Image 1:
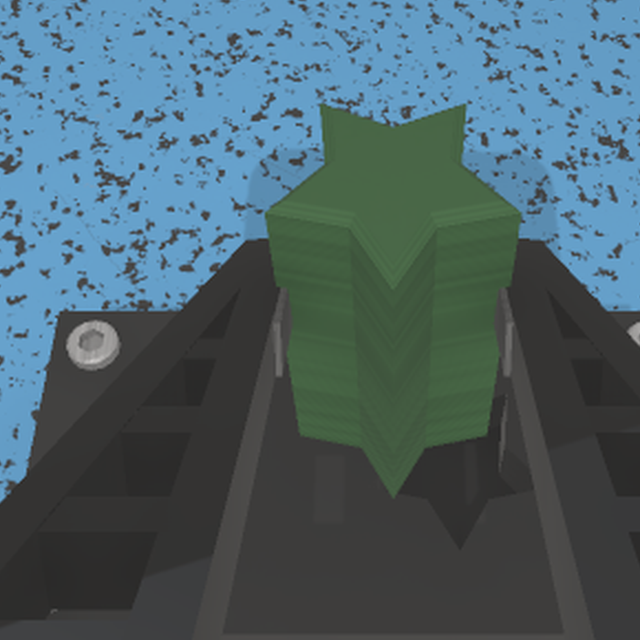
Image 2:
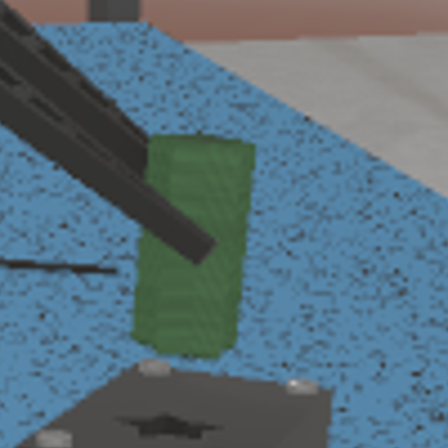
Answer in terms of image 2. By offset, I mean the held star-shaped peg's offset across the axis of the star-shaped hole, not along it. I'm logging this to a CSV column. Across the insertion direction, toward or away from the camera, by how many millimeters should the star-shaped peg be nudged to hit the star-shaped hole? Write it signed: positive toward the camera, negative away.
7
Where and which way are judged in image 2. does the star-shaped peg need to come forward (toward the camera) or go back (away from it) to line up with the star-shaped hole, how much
forward, 7 mm
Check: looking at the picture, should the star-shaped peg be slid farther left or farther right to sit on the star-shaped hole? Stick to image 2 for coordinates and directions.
Farther left
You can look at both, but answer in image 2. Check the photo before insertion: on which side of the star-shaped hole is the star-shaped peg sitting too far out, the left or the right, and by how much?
The right, 1 mm
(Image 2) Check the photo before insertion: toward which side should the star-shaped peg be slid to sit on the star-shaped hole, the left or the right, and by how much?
The left, 1 mm
